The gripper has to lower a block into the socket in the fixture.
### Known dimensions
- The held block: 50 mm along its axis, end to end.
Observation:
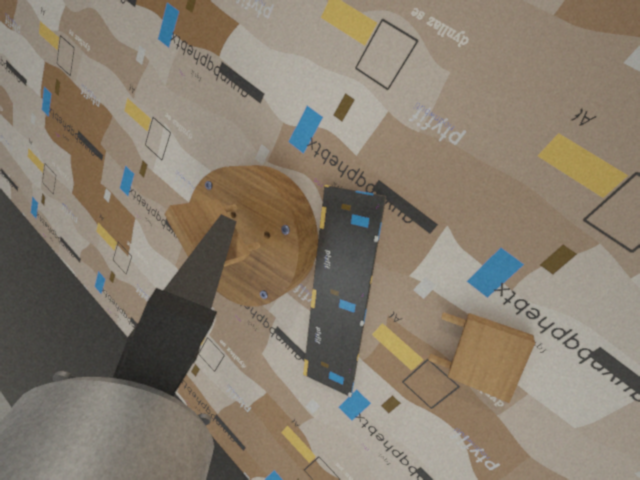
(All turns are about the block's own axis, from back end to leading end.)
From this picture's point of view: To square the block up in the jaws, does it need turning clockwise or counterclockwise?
Counterclockwise
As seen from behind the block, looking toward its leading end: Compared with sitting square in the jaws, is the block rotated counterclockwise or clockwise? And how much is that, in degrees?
Clockwise, 15°
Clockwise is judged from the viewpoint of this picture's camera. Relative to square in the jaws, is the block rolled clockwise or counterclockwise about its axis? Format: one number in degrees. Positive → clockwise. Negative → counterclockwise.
+15
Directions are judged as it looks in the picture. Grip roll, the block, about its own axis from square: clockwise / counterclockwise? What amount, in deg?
Clockwise, 15°
